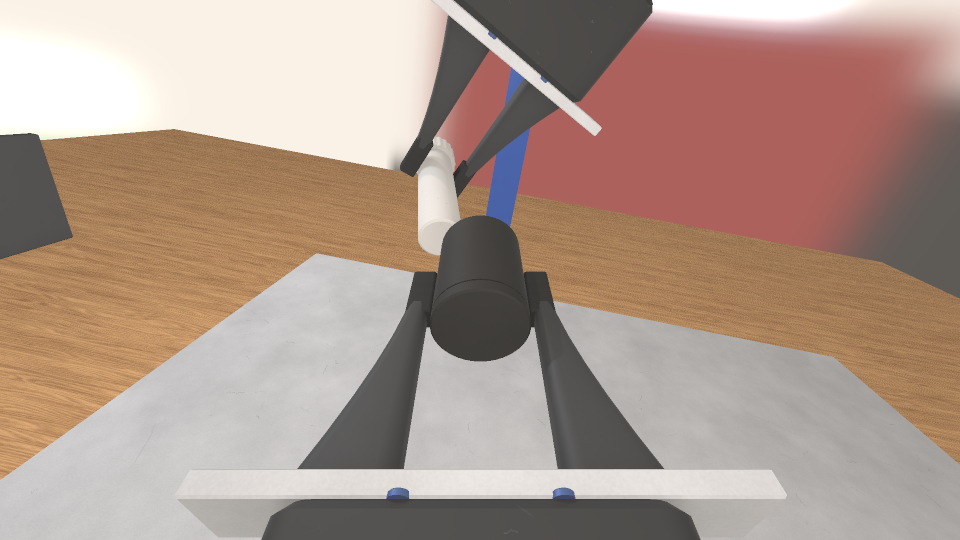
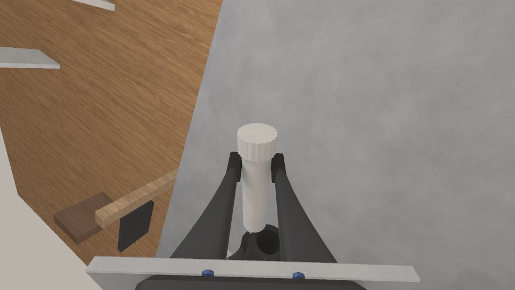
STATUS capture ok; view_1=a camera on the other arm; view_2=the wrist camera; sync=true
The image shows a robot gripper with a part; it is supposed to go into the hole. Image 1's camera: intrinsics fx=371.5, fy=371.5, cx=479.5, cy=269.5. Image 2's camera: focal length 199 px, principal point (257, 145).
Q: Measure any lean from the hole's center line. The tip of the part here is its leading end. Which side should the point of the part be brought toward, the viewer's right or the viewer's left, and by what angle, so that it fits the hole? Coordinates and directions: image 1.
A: The viewer's left, 8°
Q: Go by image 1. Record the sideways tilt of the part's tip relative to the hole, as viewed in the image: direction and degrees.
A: Right, 8°
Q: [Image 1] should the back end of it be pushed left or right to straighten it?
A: right
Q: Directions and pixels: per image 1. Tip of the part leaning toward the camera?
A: No
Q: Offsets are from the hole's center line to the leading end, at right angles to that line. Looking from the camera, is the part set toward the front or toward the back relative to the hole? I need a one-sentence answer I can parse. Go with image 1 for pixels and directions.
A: It is set toward the back.
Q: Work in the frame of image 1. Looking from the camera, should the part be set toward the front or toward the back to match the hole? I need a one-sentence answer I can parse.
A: It should be set toward the front.
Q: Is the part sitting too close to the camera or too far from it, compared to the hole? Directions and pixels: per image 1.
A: Too far
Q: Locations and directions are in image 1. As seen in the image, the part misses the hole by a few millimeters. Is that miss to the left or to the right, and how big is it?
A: To the left, 18.6 mm
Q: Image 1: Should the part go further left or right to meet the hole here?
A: right
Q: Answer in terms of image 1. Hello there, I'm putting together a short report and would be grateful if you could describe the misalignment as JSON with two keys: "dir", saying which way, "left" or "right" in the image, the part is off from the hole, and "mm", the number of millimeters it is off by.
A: {"dir": "left", "mm": 18.6}
